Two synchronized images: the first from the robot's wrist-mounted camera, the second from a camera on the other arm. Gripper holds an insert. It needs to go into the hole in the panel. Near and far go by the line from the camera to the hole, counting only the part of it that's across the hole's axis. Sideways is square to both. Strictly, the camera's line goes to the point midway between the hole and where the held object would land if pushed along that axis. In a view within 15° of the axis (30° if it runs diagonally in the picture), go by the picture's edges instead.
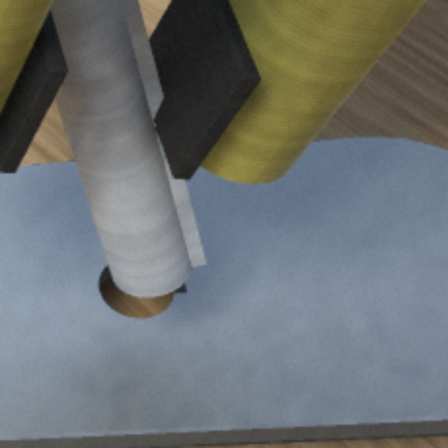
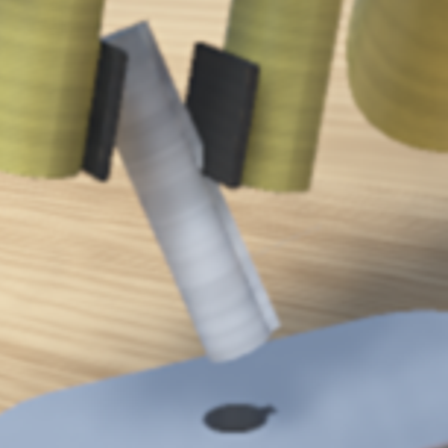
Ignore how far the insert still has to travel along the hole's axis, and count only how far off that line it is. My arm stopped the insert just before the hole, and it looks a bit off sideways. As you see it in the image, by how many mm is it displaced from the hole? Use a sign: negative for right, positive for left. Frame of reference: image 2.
-1.1 mm
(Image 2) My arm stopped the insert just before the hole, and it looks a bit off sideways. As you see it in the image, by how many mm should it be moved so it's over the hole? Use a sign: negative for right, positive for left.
+1.1 mm
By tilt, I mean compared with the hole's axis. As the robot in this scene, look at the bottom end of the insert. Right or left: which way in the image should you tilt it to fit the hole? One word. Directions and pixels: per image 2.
left
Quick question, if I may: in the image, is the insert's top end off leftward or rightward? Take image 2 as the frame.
It is off 20° leftward.
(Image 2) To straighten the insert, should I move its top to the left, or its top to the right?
Top to the right
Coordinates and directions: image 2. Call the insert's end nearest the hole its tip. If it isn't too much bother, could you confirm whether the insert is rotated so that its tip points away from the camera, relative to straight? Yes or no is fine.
No
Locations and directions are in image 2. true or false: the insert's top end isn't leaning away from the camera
false
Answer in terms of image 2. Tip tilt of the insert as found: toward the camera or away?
As found, the tip is tilted 7° toward the camera.
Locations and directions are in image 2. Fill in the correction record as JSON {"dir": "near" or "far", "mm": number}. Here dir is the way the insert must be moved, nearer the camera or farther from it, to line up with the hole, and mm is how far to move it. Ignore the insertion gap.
{"dir": "far", "mm": 5.0}
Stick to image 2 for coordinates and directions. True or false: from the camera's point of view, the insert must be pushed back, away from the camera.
True
